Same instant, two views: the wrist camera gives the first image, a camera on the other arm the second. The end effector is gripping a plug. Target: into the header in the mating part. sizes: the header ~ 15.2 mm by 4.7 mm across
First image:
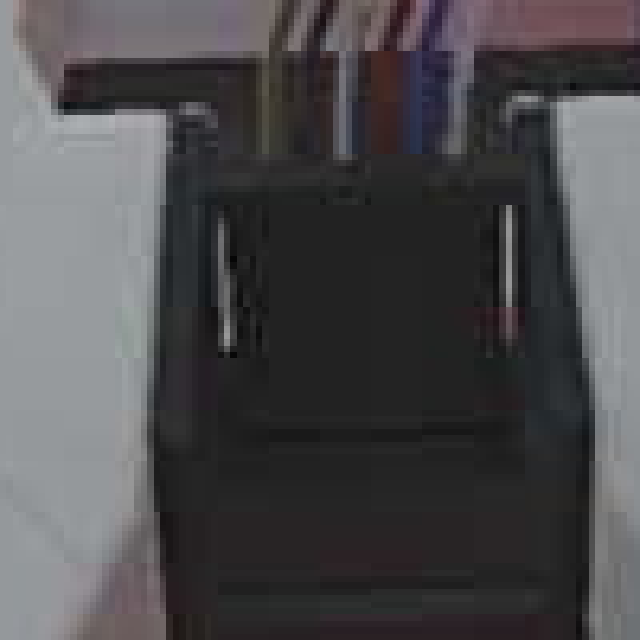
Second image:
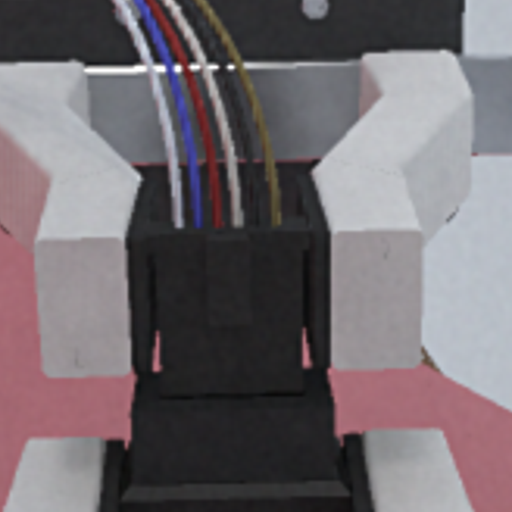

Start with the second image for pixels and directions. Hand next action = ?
It's lined up and straight, so slide it straight in.
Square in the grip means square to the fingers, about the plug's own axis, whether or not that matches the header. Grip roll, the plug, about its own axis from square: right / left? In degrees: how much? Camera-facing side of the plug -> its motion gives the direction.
0°
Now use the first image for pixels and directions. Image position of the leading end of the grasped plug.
(370, 405)
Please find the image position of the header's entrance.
(370, 407)
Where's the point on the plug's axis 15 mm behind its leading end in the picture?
(362, 198)
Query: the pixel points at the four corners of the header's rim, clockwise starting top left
(237, 381), (501, 372), (507, 433), (235, 442)
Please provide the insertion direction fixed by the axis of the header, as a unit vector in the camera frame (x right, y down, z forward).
[0.04, 0.88, 0.47]
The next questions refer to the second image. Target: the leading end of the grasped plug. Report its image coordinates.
(232, 387)
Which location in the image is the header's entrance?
(232, 388)
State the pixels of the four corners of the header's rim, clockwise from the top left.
(162, 381), (301, 377), (304, 395), (160, 399)
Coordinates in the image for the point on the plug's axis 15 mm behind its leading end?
(228, 254)
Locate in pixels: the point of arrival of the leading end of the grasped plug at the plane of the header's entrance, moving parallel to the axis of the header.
(232, 388)
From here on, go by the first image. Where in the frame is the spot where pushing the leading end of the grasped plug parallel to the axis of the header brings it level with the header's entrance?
(370, 407)
